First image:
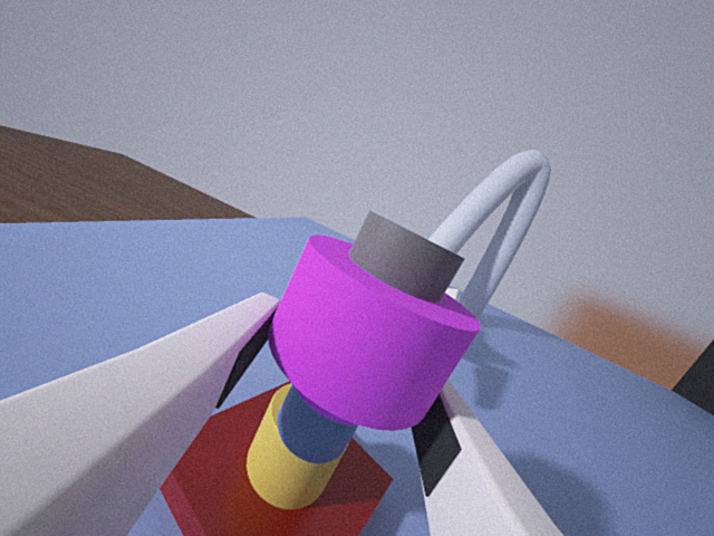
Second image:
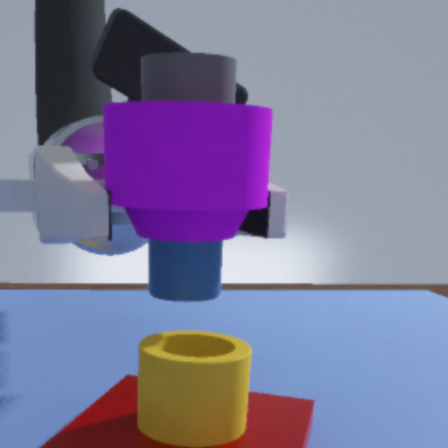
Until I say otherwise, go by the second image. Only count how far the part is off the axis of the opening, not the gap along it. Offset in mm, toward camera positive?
-18.9 mm

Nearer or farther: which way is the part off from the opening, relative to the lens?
Farther

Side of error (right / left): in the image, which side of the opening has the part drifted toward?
Left
